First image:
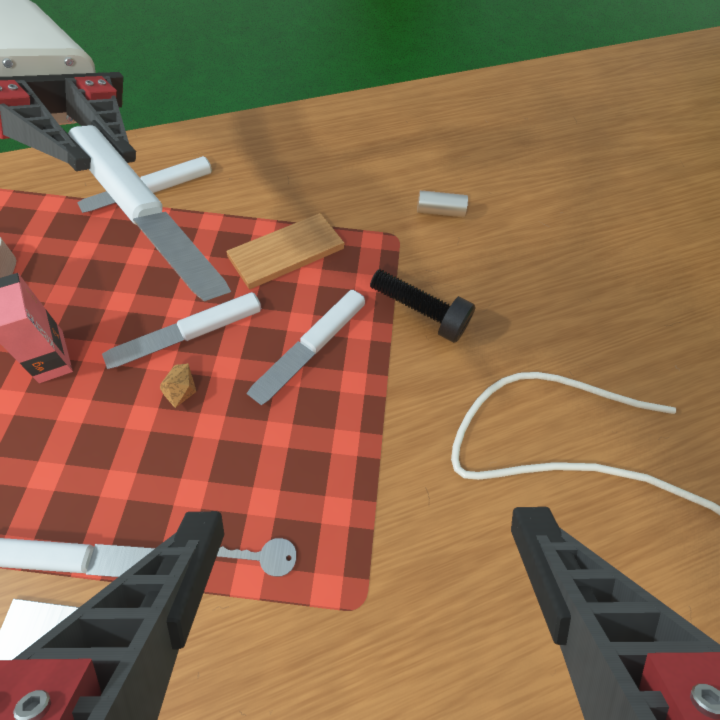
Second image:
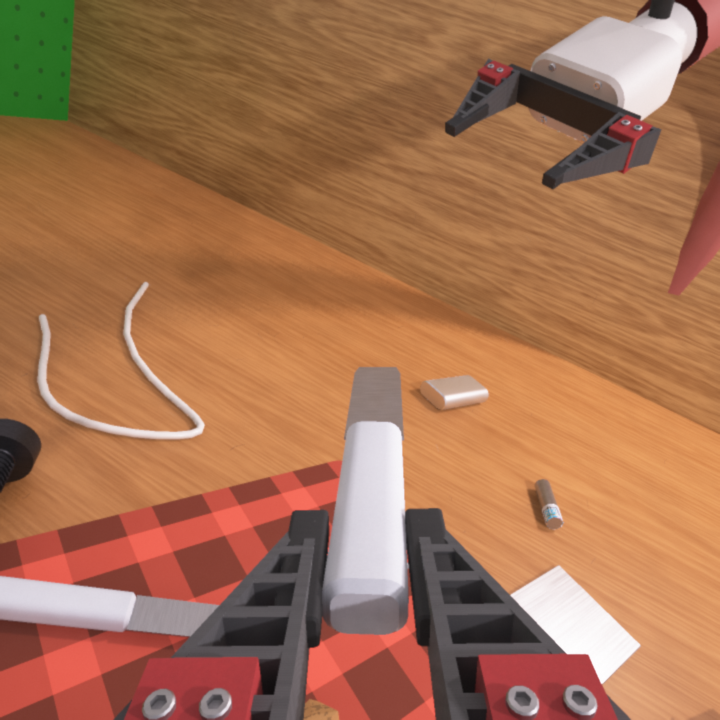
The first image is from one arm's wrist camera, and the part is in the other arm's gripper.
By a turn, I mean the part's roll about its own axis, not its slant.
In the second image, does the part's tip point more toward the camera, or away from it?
Away
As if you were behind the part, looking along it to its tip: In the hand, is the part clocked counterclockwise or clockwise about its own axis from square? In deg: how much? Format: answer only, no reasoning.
0 degrees
